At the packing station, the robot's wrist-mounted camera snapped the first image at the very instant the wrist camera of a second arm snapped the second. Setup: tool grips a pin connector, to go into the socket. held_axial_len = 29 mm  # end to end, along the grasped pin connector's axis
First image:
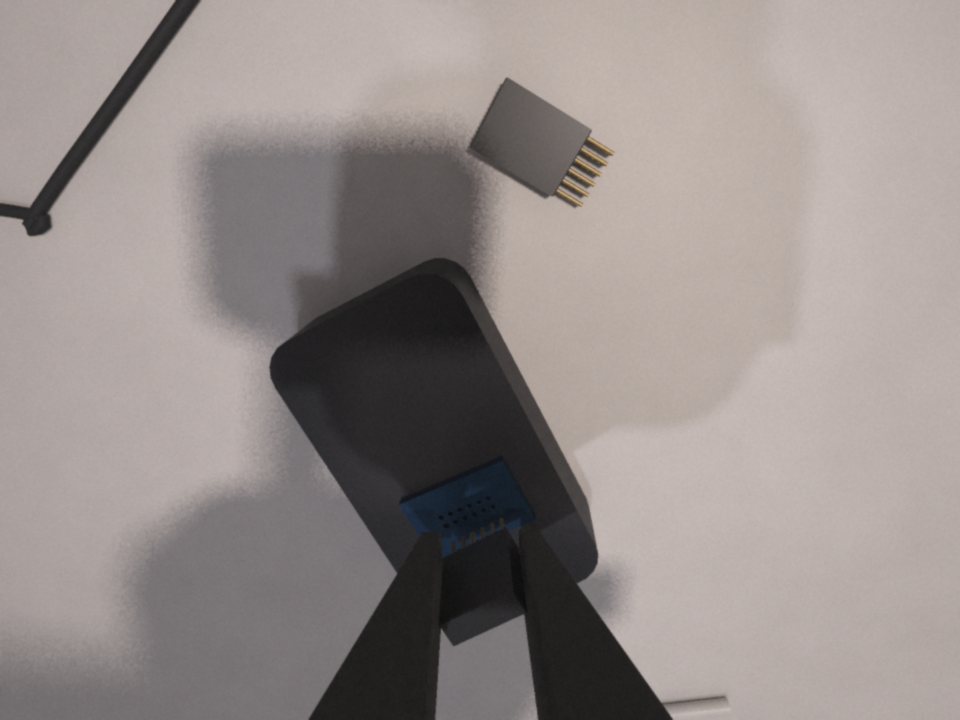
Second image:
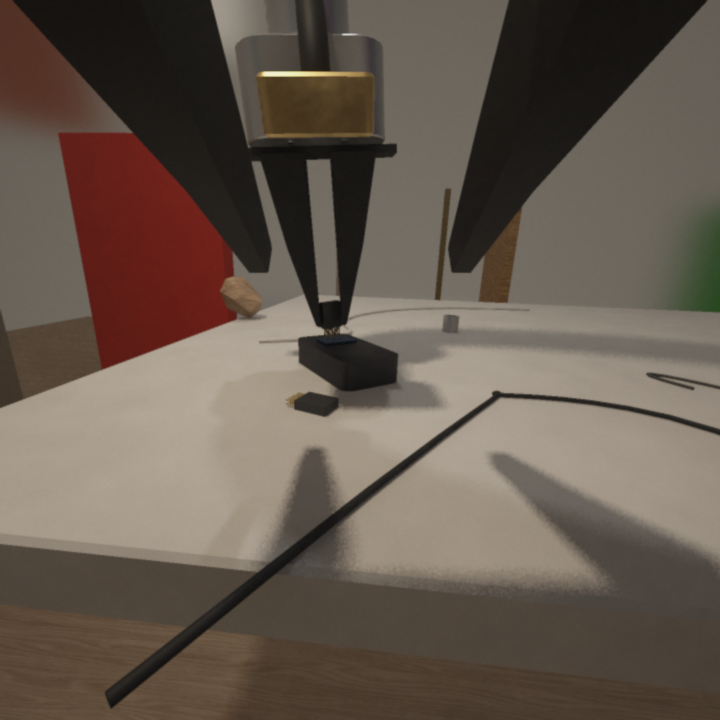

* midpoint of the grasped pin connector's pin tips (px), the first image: (480, 535)
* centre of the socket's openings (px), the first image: (466, 512)
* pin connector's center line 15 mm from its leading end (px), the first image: (481, 574)
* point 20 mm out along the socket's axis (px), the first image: (458, 567)
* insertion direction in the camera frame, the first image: [0.07, -0.33, 0.94]
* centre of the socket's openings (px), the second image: (336, 339)
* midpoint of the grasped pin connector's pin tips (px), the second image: (332, 335)
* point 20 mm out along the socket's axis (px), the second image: (336, 315)
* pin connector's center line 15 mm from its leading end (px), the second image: (330, 317)
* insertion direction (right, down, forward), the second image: [-0.03, 0.96, 0.28]
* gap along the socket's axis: 0.0022 m
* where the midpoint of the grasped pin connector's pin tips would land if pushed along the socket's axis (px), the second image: (332, 338)
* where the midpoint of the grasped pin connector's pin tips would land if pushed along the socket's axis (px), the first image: (480, 529)

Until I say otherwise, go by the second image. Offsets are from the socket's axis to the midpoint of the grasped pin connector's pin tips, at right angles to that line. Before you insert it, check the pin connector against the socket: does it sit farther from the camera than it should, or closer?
Farther

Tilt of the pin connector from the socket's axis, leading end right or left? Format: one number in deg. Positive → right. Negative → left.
5

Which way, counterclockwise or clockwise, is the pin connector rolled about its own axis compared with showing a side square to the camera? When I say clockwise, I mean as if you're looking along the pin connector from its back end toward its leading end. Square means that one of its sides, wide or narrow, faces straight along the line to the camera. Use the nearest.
counterclockwise

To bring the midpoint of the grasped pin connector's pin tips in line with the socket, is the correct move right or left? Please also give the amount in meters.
right, 0.0034 m

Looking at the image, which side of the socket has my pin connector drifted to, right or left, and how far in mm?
Left, 3.4 mm

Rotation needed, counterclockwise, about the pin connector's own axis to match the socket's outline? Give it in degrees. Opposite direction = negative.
-1

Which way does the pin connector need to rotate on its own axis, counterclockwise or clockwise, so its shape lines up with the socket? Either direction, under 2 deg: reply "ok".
ok

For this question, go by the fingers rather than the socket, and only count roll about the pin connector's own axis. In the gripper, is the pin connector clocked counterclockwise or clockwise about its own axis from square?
counterclockwise

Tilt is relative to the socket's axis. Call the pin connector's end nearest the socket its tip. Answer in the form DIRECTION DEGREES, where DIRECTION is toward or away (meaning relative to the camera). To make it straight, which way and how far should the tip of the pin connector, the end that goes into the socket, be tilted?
toward 3

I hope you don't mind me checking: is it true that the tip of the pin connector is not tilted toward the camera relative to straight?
Yes
